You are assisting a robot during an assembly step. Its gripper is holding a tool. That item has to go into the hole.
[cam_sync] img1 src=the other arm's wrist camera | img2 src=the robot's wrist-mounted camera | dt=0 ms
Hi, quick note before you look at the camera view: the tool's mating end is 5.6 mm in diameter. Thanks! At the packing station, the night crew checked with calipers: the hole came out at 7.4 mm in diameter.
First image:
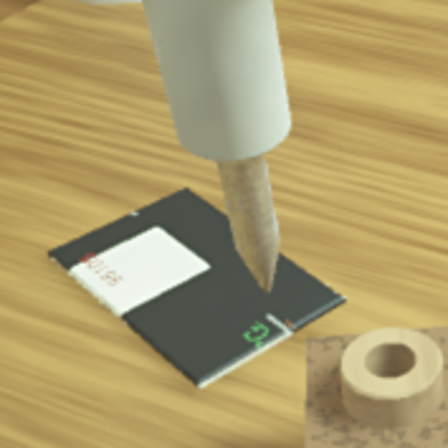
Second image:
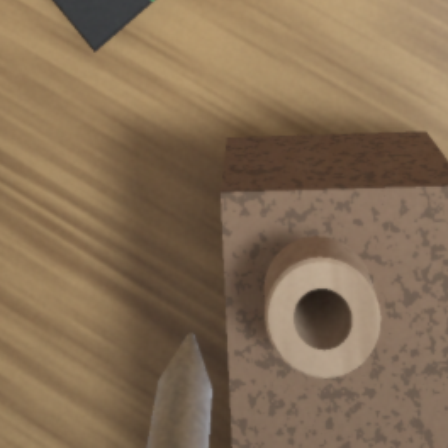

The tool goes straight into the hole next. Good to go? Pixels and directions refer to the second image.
No. Tilt the tool's rear end 4.7° towards the camera, pivoting on its leading end. Move the tool 15.7 mm right and 3.6 mm away from the camera. Then push it straight in.
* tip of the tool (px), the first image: (267, 290)
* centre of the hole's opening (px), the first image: (390, 360)
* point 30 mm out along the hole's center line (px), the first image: (374, 177)
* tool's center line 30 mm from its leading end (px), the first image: (228, 98)
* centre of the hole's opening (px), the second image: (322, 319)
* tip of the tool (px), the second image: (190, 336)
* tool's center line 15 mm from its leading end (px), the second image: (178, 443)
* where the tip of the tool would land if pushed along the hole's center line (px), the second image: (198, 287)
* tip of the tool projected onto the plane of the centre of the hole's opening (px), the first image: (278, 349)

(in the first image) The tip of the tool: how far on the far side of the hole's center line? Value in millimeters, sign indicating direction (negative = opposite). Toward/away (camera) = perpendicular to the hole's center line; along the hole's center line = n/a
5.3
